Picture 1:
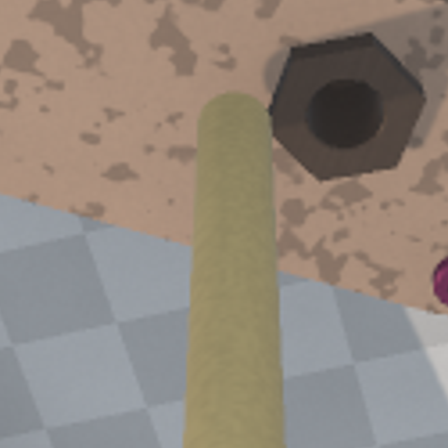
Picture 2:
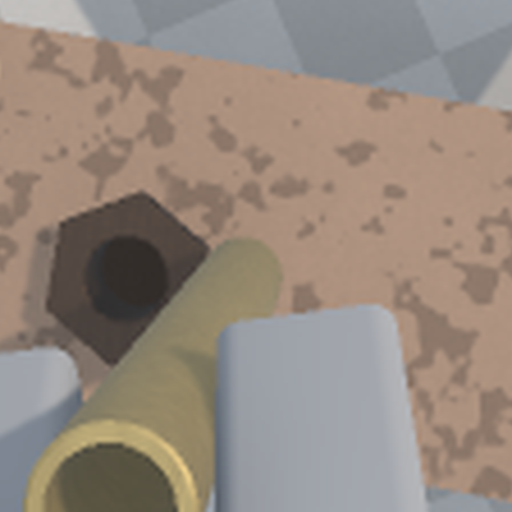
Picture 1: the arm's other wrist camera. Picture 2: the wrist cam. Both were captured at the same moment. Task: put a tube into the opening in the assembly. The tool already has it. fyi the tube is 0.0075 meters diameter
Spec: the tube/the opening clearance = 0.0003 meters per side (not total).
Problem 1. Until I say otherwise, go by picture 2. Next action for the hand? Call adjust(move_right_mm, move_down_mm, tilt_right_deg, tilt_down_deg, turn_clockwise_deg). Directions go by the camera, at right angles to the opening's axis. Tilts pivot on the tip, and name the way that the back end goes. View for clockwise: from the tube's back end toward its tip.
adjust(-11.6, 0.7, 0, 0, 0)
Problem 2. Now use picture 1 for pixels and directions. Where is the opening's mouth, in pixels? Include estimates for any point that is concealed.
(345, 115)
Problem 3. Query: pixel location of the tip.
(234, 125)
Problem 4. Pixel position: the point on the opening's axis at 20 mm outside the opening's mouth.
(360, 222)
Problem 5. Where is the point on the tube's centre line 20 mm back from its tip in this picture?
(234, 236)
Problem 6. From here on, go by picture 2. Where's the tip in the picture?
(242, 277)
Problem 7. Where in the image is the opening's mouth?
(125, 279)
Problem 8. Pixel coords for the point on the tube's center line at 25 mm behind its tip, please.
(226, 307)
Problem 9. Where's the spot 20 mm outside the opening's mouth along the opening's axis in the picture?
(98, 302)
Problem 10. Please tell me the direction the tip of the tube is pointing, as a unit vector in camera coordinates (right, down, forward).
[0.10, 0.10, 0.99]
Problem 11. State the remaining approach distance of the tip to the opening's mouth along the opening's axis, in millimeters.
3.7 mm
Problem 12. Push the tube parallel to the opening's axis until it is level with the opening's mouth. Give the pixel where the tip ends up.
(245, 273)
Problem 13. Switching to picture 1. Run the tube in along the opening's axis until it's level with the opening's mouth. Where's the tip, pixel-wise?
(234, 107)
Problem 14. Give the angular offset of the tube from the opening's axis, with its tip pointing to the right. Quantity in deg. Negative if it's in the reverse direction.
0.0
